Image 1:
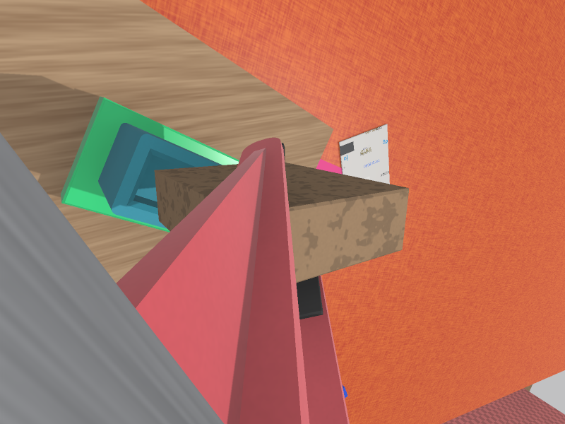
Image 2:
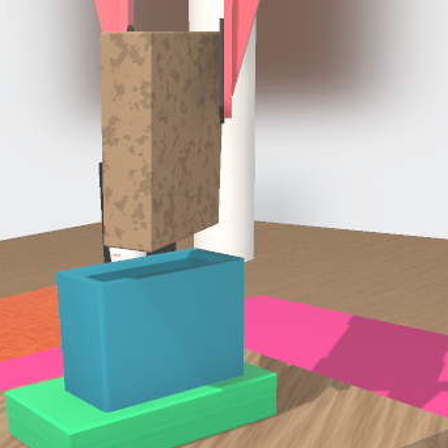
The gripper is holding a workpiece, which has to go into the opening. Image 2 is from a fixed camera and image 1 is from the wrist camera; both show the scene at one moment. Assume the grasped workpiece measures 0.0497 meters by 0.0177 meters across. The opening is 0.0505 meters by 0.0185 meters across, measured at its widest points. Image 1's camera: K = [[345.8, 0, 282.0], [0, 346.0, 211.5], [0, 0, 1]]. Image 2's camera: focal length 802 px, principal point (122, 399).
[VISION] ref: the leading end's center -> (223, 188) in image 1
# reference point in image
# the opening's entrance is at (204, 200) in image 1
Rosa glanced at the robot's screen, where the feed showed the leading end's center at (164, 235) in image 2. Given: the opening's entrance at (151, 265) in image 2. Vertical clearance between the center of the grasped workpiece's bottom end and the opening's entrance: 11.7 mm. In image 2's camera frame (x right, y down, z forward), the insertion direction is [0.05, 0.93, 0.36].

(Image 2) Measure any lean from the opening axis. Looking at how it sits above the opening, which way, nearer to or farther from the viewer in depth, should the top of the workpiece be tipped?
Away from the viewer

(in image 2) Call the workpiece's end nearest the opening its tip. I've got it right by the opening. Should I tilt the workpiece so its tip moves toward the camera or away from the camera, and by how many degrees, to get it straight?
Tip toward the camera, 3°

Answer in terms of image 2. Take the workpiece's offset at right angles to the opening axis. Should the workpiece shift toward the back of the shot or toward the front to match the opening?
Toward the back

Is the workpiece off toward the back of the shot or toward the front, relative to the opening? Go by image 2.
Toward the front

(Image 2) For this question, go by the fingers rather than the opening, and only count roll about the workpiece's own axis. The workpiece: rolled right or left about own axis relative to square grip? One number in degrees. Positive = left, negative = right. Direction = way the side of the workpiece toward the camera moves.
24

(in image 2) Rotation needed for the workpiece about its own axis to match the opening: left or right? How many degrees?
left, 26 degrees

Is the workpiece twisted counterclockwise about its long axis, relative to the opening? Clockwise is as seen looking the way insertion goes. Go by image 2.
yes

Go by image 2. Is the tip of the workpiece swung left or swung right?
It's swung left.

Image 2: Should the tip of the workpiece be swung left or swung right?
It should be swung right.
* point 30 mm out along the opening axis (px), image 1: (235, 223)
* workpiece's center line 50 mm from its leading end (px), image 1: (302, 221)
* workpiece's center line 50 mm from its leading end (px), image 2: (165, 80)
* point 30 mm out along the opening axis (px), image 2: (148, 179)
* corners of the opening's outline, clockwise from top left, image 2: (77, 272), (191, 252), (222, 258), (104, 280)
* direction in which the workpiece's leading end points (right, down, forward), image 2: [0.01, 0.91, 0.41]
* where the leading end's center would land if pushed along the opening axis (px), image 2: (165, 268)
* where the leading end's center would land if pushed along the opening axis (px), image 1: (211, 181)

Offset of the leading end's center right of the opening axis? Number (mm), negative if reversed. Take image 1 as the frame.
3.7
